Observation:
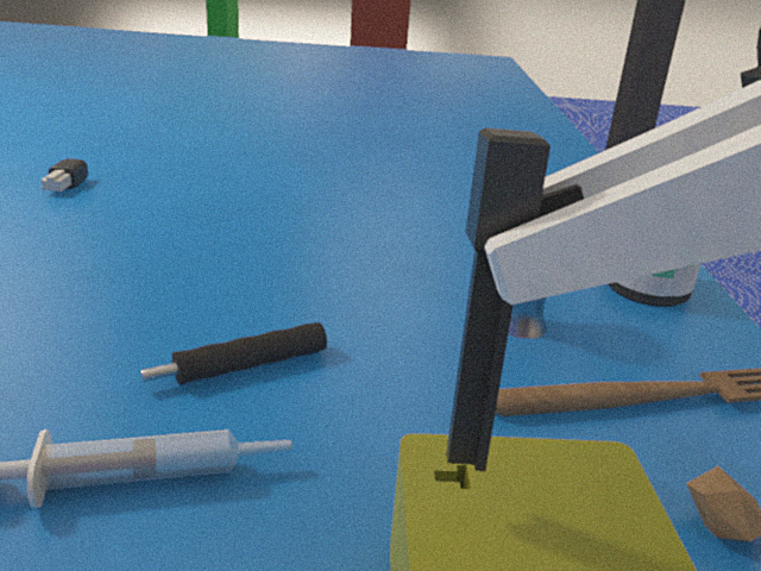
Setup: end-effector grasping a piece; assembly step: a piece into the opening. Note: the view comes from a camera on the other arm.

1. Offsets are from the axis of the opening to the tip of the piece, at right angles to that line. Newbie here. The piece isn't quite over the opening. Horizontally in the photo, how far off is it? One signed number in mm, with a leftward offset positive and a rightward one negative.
-2 mm
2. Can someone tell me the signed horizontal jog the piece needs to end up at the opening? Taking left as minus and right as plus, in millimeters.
-2 mm
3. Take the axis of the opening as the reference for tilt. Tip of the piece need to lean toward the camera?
No
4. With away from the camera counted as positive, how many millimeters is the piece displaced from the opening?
-7 mm
